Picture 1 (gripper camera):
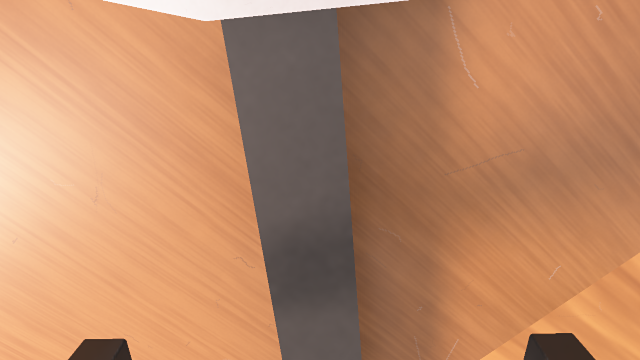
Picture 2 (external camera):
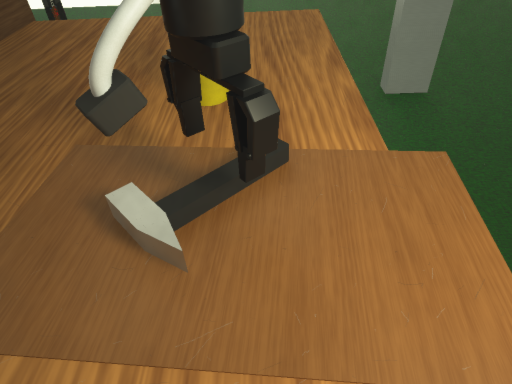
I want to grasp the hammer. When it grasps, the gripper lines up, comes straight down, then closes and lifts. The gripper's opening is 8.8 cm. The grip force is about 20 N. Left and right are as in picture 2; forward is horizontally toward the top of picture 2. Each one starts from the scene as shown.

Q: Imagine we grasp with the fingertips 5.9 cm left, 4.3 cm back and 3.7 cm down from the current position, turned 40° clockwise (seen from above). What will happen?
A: A finger hits the hammer on the way in.

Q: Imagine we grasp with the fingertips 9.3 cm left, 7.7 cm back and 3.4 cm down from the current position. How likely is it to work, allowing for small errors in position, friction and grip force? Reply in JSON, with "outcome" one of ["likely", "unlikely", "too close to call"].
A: {"outcome": "unlikely"}

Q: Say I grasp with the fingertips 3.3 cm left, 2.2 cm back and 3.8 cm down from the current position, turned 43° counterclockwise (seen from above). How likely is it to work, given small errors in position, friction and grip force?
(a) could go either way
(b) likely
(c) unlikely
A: c

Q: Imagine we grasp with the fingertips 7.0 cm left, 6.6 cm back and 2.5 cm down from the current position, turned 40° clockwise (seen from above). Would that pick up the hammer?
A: Yes

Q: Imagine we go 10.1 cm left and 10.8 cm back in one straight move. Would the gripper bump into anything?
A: No

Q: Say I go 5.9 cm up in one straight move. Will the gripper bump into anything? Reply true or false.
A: false

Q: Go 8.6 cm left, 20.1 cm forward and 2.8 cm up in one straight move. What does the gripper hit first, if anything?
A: Nothing
